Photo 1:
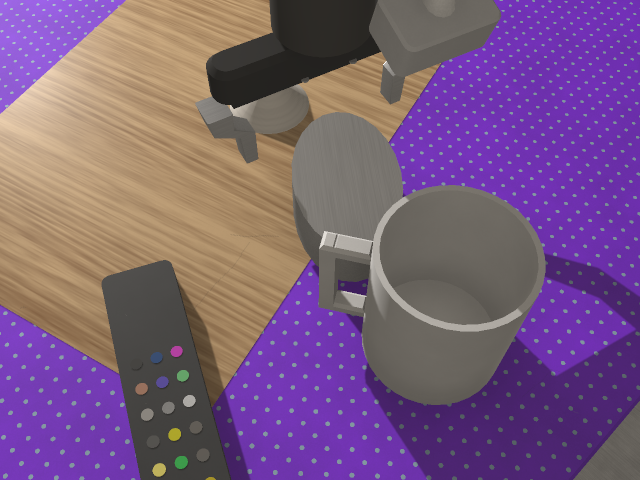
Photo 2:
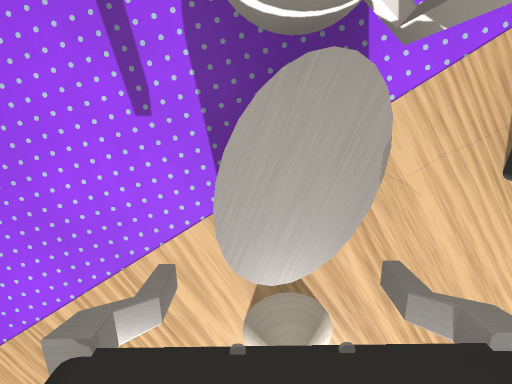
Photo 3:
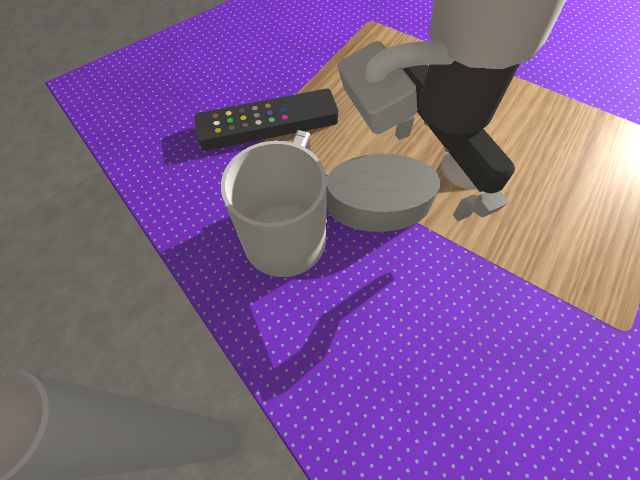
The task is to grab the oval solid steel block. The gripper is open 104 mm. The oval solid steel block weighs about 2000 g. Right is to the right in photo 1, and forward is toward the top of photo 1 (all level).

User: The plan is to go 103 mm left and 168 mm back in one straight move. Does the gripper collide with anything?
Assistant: Yes.
